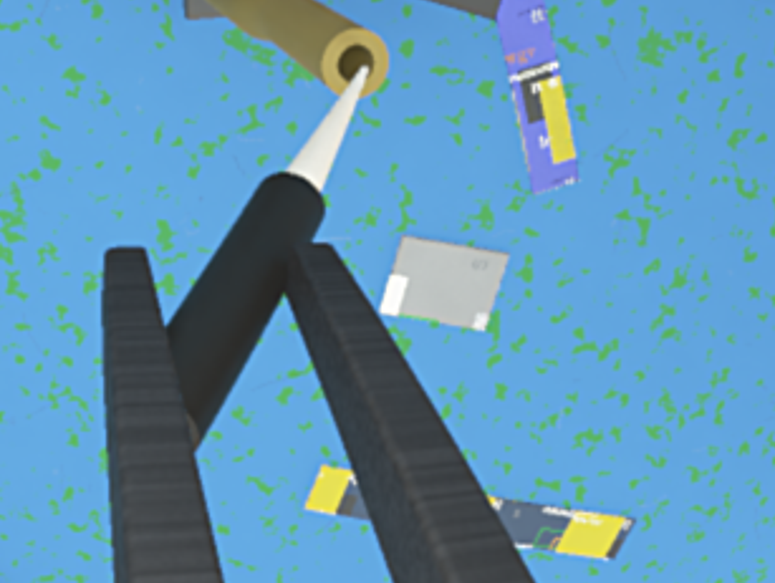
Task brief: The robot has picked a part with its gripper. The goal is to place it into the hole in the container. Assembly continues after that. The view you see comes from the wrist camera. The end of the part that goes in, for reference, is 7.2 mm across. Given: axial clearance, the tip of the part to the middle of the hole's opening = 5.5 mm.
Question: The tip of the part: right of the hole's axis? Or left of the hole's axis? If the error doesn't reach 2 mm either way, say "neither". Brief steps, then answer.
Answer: Tip at (364, 69), hole at (355, 64)
Gap along the axis ≈ 5.5 mm
Pushed straight in, it lands at (355, 63)
Its miss has a component of 0.7 px left
Scale that way ≈ 4.68 px/mm
Offset = 0.7 / 4.68 = 0.1 mm
Final answer: neither

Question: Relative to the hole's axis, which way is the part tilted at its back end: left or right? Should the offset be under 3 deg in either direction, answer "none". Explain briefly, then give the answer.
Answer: Tip at (364, 69)
50 mm back along its center line: (290, 203)
If it were straight, that would be at (474, 146)
The difference has a component of 156.8 px left
At about 6.06 px/mm, that's 156.8 / 6.06 = 25.9 mm
Its back end leans asin(25.9 / 50) = 31° that way, so its tip points right
Final answer: left

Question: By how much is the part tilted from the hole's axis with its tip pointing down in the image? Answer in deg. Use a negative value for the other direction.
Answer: -13
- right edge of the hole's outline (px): (374, 64)
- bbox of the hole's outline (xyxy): [337, 44, 374, 83]
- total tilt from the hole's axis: 34 deg
